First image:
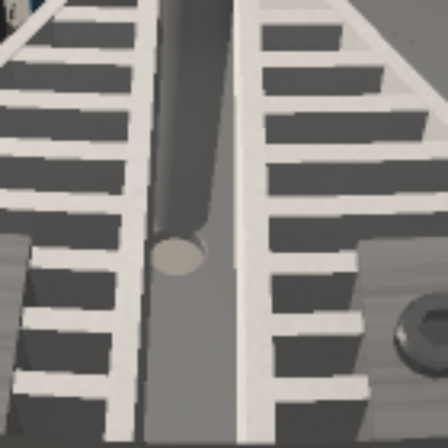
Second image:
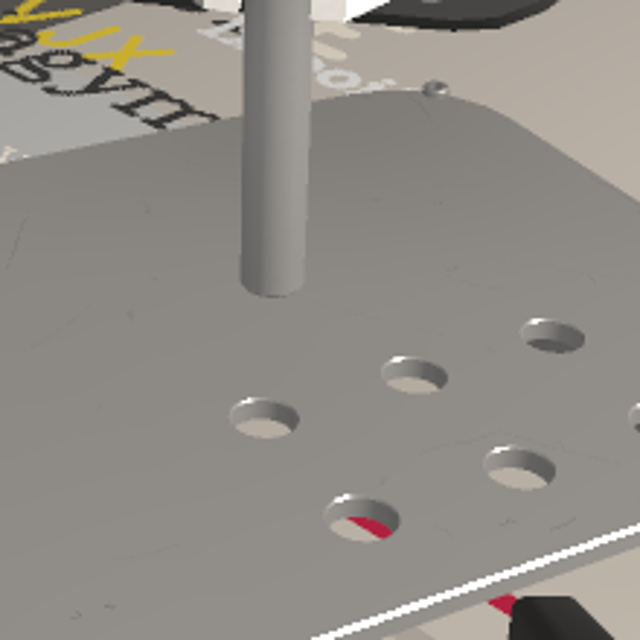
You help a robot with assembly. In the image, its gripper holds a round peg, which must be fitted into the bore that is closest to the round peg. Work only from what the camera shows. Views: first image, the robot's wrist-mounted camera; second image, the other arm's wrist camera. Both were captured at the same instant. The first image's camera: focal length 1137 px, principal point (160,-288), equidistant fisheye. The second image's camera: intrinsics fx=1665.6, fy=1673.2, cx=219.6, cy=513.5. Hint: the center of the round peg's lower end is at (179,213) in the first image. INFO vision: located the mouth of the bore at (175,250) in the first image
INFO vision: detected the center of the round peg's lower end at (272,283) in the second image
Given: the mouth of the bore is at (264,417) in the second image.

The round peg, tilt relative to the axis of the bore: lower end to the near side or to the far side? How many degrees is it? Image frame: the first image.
1 degree to the near side
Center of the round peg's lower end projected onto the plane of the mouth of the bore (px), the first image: (177,277)
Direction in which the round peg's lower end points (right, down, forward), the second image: [0.00, 0.79, 0.62]
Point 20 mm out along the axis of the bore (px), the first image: (178,155)
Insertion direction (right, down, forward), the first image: [-0.01, 0.87, 0.50]
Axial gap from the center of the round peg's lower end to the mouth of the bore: 14 mm
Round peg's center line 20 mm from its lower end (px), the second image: (276,104)
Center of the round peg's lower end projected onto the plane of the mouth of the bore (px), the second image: (264,396)
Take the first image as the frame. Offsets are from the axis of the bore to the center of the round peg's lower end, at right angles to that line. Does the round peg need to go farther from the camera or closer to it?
Farther from the camera, by 4 mm.
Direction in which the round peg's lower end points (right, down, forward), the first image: [-0.04, 0.87, 0.49]
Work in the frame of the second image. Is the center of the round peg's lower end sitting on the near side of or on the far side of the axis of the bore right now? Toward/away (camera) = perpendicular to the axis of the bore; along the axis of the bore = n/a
Far side
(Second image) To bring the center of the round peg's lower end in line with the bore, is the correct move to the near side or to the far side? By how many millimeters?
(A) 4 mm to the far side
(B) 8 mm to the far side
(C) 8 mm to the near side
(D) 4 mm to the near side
D
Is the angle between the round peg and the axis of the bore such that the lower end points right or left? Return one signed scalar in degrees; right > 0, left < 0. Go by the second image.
2
